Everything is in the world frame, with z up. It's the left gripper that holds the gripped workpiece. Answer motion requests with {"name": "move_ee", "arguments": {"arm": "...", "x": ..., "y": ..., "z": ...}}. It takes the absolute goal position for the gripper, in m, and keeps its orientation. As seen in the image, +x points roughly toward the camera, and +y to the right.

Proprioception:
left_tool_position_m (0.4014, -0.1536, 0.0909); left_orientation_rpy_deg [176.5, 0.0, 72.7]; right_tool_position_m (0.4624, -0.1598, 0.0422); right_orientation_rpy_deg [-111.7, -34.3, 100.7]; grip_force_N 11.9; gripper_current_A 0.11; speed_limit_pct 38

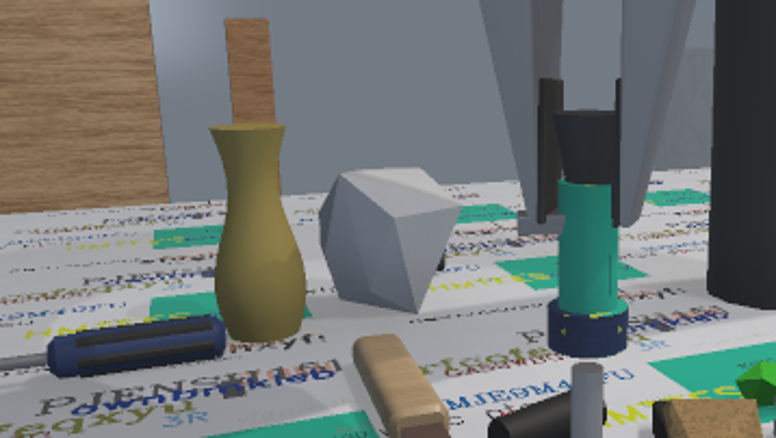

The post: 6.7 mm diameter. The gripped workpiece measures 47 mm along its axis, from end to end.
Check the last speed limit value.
38%
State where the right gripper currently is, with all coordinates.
(0.4624, -0.1598, 0.0422)
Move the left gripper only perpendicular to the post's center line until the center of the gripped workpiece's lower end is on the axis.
{"name": "move_ee", "arguments": {"arm": "left", "x": 0.4013, "y": -0.1536, "z": 0.0909}}
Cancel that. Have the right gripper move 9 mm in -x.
{"name": "move_ee", "arguments": {"arm": "right", "x": 0.4534, "y": -0.1598, "z": 0.0422}}
